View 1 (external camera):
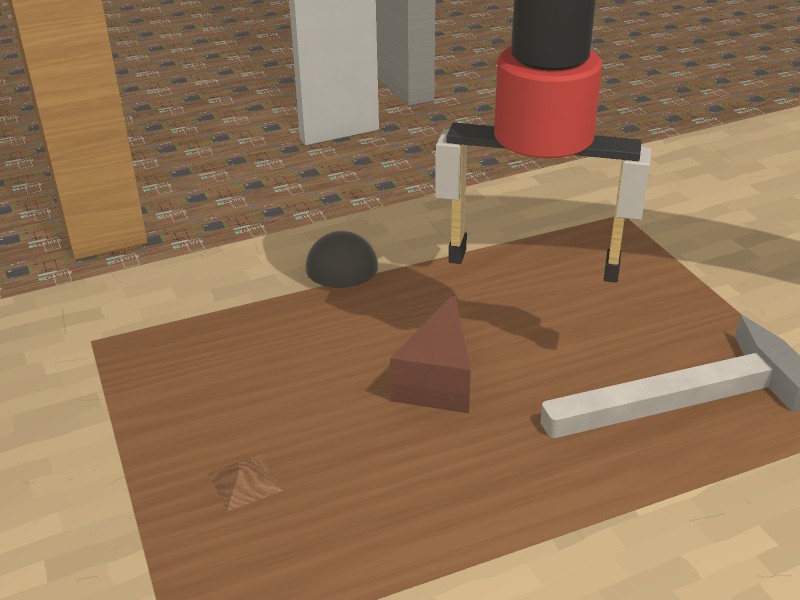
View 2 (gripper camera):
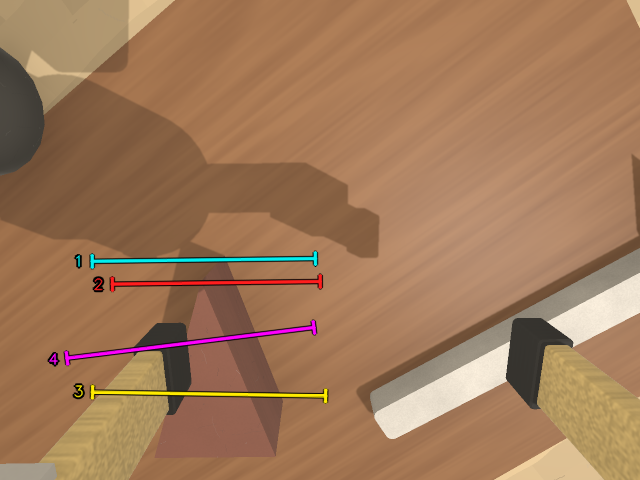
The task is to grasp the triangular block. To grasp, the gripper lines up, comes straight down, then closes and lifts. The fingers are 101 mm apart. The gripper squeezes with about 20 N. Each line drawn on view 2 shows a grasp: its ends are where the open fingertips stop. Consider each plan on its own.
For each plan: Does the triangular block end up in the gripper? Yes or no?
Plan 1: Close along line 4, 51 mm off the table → No
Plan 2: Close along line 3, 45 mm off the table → No
